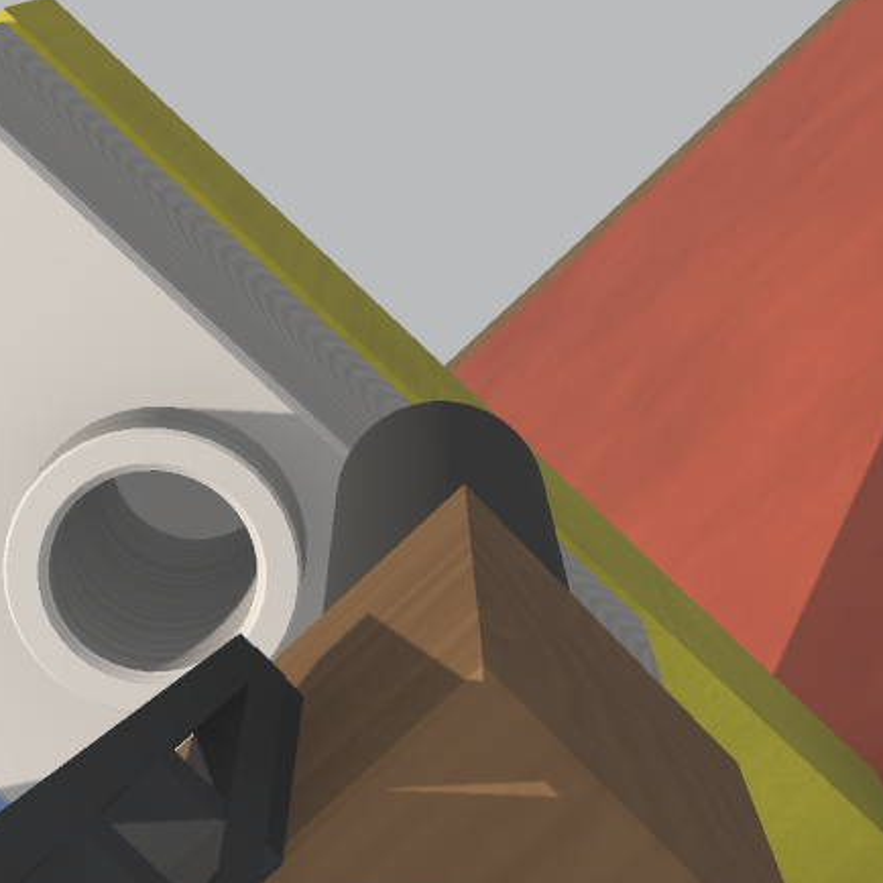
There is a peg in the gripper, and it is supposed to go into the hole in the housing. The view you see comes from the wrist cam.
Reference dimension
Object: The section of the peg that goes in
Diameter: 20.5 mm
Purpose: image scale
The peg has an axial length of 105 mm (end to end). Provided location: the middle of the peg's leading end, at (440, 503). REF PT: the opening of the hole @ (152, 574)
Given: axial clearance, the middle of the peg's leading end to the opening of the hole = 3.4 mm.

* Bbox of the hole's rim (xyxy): [47, 473, 256, 674]
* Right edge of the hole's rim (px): (255, 591)
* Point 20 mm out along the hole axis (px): (128, 637)
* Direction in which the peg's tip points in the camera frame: [0.00, -0.18, 0.98]
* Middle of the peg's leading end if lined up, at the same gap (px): (148, 584)
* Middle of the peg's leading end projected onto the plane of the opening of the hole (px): (440, 494)
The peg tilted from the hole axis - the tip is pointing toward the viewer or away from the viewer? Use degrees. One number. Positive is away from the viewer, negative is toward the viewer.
0.0
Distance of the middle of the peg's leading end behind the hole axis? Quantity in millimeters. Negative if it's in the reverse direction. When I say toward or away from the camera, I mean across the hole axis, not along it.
-13.1
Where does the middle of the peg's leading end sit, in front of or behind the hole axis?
In front
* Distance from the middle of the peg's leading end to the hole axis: 29.9 mm
